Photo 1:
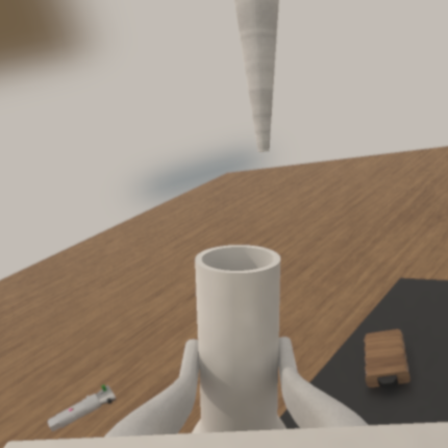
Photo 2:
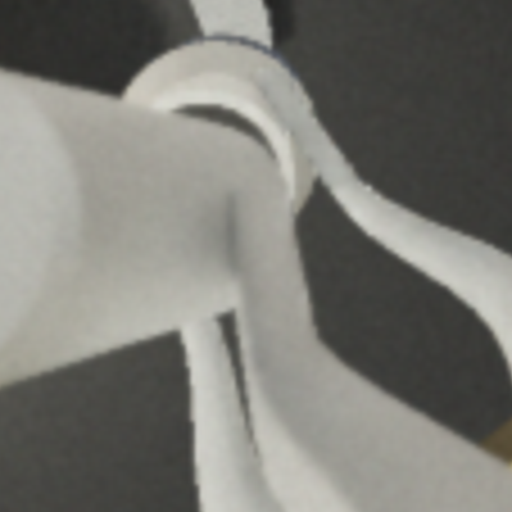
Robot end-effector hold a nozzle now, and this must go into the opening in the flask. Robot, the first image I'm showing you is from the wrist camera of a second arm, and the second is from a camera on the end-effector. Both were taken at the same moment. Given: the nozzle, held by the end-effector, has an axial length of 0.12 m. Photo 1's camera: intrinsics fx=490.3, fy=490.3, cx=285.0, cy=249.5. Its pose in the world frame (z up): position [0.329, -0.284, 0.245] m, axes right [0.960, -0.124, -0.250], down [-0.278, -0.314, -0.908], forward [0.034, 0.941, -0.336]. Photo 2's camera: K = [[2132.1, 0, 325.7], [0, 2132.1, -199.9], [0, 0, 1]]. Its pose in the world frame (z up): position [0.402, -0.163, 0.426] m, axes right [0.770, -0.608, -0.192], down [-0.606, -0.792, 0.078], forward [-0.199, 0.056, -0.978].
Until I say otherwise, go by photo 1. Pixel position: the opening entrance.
(238, 258)
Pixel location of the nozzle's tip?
(263, 151)
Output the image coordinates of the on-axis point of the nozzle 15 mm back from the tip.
(260, 77)
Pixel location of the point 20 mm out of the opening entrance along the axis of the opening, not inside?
(237, 173)
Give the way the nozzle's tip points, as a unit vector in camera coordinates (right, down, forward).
[0.04, 0.98, 0.17]
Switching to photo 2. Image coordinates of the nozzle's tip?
(272, 215)
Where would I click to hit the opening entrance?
(202, 183)
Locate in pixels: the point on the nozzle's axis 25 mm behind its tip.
(234, 217)
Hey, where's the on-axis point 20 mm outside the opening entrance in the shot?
(195, 201)
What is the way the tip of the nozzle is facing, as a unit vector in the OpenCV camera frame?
[0.10, 0.19, 0.98]
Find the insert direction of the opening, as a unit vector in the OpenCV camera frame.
[-0.03, 0.09, 1.00]
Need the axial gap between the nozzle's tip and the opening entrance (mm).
25.4 mm
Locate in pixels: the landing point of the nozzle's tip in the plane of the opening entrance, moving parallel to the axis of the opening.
(271, 191)
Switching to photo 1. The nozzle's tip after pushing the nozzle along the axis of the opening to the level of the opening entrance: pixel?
(262, 265)
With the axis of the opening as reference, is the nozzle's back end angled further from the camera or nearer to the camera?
further
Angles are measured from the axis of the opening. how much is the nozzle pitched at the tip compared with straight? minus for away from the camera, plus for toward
+9°
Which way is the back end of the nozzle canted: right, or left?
It's canted left.
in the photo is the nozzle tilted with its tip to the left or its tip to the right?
right
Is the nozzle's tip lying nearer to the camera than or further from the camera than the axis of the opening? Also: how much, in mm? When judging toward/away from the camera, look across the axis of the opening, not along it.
nearer, 4.9 mm
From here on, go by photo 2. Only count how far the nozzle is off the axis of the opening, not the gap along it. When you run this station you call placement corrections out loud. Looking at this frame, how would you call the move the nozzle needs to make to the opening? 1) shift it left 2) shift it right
1
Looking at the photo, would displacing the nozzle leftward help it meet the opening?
Yes
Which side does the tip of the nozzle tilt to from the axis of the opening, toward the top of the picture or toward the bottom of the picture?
down
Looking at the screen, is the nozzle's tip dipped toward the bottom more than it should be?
Yes
